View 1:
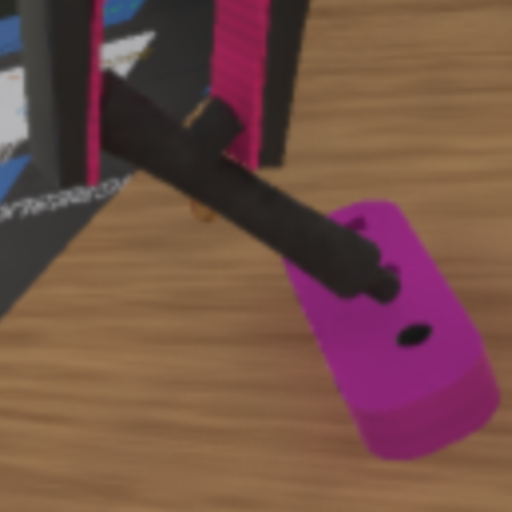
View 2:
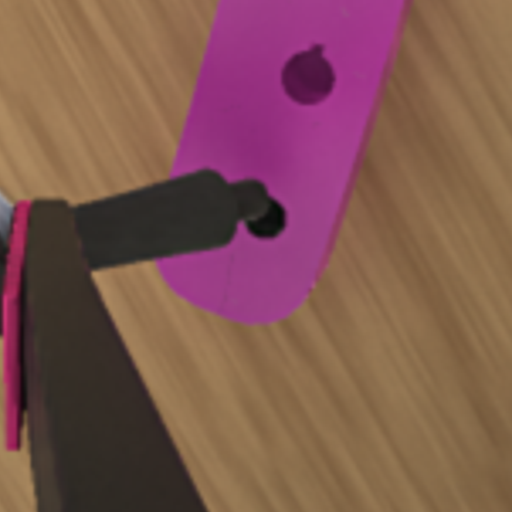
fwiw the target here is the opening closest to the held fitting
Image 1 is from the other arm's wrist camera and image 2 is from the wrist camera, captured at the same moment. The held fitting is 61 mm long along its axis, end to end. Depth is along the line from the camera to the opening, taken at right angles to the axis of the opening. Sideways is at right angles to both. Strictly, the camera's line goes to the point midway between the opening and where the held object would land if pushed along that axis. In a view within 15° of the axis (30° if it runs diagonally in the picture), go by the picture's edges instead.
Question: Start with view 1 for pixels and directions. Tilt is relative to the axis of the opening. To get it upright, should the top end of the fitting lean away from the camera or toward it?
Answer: away
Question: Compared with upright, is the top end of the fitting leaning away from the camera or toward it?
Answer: toward
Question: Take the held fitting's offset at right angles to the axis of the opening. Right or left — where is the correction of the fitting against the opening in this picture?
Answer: Right
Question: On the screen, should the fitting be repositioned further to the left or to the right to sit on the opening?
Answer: It should be repositioned further to the right.
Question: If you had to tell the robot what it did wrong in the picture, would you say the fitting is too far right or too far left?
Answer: I'd say it's too far left.
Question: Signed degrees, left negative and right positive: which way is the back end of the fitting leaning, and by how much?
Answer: -29°
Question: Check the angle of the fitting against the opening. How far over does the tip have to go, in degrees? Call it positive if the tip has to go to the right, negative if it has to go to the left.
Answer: -29°
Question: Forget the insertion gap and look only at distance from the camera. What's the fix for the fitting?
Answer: Move it toward the camera.
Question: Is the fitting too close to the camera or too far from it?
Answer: Too far
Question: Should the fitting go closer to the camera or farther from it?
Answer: Closer
